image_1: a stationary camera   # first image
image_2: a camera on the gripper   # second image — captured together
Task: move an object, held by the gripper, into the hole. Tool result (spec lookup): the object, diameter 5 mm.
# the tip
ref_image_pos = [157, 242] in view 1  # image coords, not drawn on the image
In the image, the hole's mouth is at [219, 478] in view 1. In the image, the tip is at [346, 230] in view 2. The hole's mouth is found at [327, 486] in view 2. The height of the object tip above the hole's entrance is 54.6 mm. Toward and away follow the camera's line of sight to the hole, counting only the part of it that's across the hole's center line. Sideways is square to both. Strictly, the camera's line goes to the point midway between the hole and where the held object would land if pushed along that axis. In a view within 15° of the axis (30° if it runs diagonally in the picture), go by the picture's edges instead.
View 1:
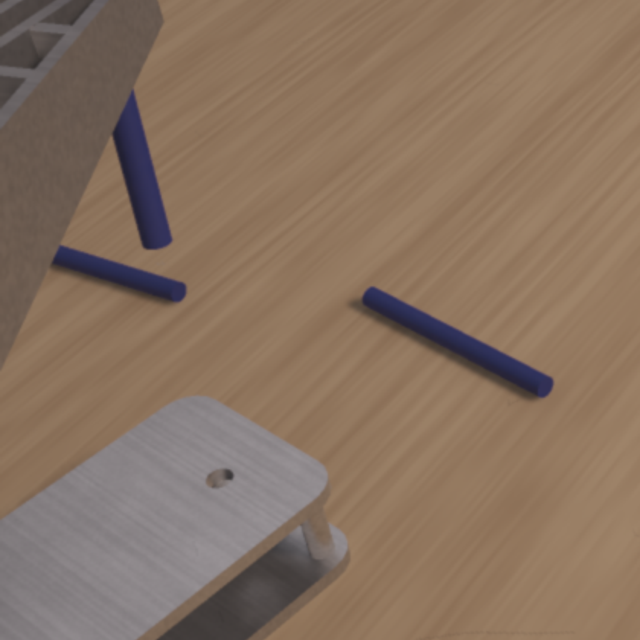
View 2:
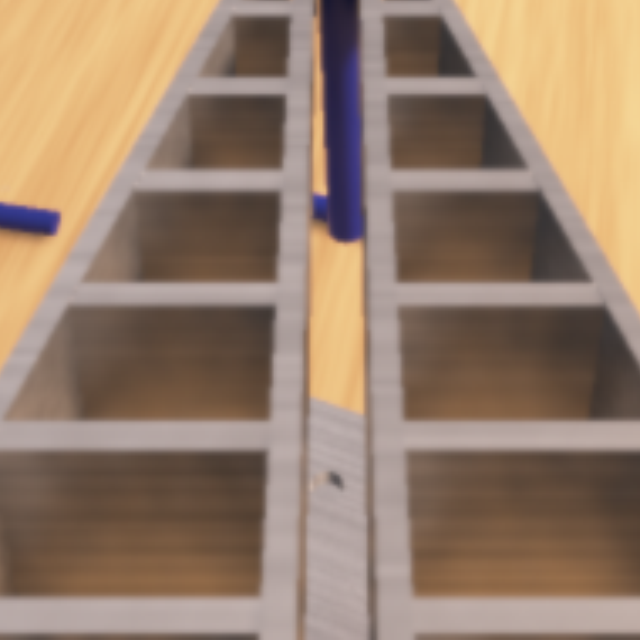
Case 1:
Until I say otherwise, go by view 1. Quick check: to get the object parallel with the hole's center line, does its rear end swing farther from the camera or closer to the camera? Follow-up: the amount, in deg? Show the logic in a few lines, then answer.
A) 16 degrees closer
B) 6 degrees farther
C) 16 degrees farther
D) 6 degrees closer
If it were straight, the object would be seen about 57° from end-on
It's seen about 63° from end-on
Its rear end leans 63 - 57 = 6° farther from the camera, so its tip points closer to the camera
Answer: D

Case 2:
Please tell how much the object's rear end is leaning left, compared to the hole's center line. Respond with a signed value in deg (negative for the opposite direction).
-3
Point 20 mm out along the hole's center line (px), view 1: [192, 399]
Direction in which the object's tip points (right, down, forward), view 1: [0.05, 0.86, 0.50]
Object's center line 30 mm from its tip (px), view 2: [339, 40]
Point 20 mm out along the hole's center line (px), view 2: [326, 404]
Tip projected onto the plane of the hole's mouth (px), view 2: [345, 478]
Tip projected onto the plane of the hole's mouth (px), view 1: [236, 475]
